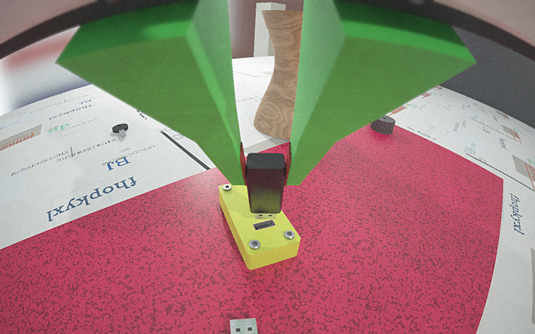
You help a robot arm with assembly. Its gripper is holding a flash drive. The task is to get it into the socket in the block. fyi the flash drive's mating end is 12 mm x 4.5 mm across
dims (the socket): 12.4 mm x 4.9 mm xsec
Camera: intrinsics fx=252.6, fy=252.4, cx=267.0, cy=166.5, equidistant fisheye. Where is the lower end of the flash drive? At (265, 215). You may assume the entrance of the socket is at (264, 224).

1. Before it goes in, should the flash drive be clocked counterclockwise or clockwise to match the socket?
counterclockwise
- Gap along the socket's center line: 8.2 mm
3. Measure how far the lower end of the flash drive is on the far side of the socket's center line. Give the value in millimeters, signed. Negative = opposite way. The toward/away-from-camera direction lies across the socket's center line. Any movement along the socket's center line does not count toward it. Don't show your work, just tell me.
-0.9
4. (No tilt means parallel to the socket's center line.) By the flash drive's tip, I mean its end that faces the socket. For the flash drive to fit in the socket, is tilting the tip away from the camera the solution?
No
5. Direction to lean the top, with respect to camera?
Away from the camera.
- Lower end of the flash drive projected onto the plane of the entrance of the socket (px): (264, 225)
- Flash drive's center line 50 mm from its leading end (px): (265, 165)
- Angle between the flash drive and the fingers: 9.8°
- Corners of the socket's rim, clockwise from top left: (252, 224), (272, 219), (275, 225), (255, 230)
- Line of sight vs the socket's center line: 44.9°
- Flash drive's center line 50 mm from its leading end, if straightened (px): (271, 134)
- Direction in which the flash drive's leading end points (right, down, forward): [-0.01, 0.56, 0.83]
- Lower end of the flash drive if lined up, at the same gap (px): (264, 214)
